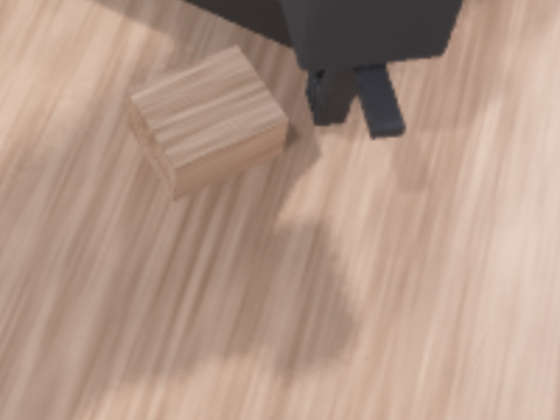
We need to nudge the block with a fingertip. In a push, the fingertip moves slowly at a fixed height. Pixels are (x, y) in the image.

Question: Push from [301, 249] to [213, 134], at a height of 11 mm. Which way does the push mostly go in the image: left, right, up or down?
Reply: up

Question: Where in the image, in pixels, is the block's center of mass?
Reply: [205, 122]

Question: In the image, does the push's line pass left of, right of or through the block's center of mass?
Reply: Through it

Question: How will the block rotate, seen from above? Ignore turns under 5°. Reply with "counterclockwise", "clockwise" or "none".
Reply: none
